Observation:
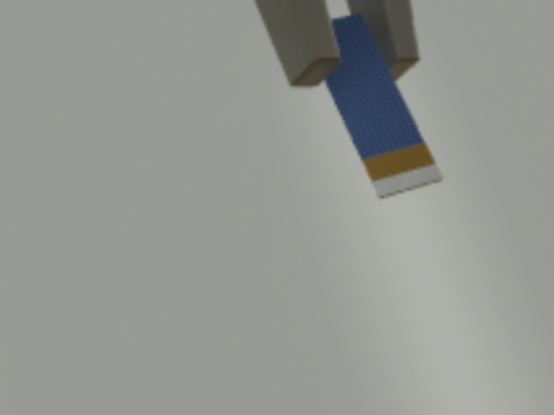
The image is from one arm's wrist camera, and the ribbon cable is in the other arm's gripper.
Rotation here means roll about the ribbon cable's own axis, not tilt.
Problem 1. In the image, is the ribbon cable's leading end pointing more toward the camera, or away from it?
Toward
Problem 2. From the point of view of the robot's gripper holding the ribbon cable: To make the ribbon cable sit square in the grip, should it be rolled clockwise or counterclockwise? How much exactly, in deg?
Counterclockwise, 19.7 deg
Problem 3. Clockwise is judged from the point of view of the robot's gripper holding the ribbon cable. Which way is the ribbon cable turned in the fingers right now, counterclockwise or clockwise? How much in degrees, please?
Clockwise, 19.7 deg
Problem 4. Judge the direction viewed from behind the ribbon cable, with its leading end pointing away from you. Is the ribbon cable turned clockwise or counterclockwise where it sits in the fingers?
Clockwise
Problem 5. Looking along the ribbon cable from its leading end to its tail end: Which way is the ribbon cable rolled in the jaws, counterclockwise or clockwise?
Counterclockwise
